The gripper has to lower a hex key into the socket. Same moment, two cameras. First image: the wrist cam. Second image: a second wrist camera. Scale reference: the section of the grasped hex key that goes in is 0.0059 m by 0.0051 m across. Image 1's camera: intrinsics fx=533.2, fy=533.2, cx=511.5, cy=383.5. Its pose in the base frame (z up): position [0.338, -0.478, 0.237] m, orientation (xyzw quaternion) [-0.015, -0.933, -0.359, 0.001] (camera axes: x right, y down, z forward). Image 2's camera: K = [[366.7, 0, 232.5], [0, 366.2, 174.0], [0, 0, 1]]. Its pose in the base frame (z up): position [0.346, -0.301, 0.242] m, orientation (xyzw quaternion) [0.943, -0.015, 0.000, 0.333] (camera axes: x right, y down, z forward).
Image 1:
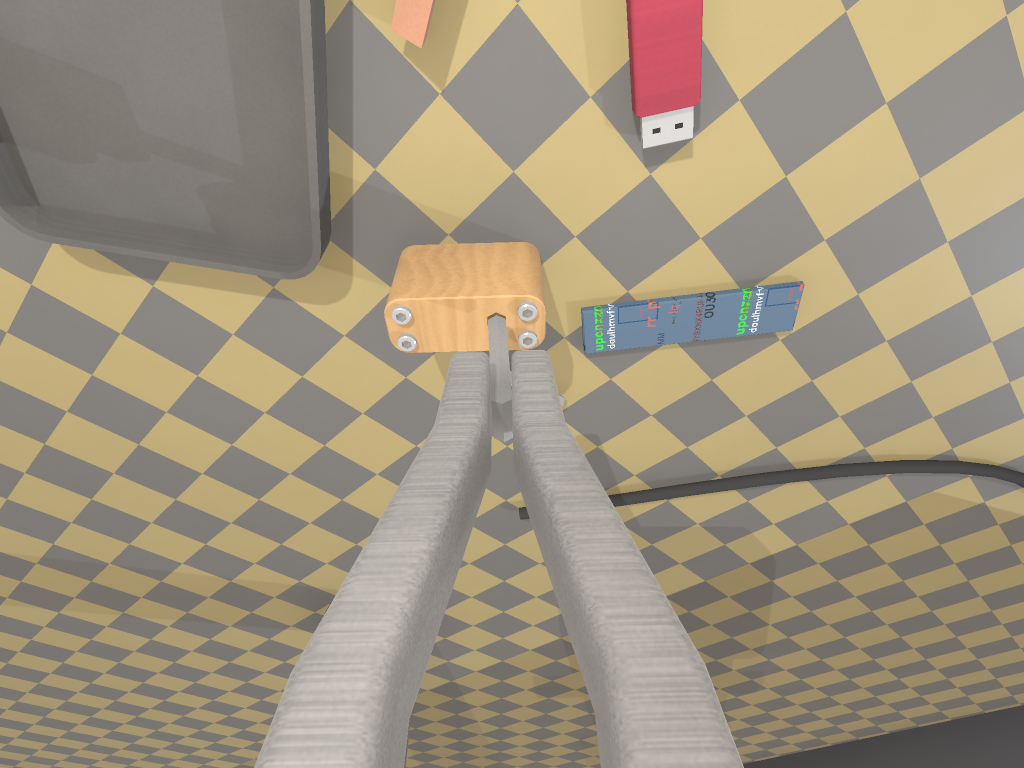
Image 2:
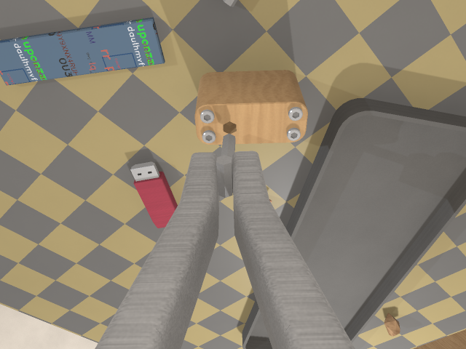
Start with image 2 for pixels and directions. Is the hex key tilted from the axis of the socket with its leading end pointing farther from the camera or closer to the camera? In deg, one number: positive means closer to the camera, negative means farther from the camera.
-2

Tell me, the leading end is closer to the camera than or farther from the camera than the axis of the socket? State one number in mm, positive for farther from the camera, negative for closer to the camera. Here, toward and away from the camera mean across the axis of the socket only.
2.7

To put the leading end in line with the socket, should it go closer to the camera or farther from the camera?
closer

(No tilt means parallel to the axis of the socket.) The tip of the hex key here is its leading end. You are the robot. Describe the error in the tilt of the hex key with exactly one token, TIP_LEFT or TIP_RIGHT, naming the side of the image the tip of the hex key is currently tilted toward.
TIP_RIGHT

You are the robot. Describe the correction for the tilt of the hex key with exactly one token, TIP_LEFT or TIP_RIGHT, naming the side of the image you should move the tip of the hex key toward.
TIP_LEFT
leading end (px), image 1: (496, 322)
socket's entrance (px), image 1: (496, 321)
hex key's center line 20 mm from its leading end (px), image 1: (499, 369)
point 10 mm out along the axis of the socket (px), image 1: (496, 341)
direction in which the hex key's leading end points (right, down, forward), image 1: [-0.06, -0.70, 0.72]
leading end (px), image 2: (229, 138)
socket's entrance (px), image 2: (229, 128)
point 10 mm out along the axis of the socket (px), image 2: (229, 140)
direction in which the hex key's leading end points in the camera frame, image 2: [0.04, -0.60, 0.80]
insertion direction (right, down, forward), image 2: [-0.01, -0.63, 0.78]
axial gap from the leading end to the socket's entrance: 4.4 mm
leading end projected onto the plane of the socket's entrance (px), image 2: (229, 133)
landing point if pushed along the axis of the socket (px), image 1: (497, 313)

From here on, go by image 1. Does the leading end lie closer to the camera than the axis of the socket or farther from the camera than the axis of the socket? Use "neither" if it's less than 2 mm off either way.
closer

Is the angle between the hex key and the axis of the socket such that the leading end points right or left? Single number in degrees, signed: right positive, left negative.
-3

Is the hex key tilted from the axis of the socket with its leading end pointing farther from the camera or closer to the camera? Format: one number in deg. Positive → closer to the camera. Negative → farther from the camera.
2
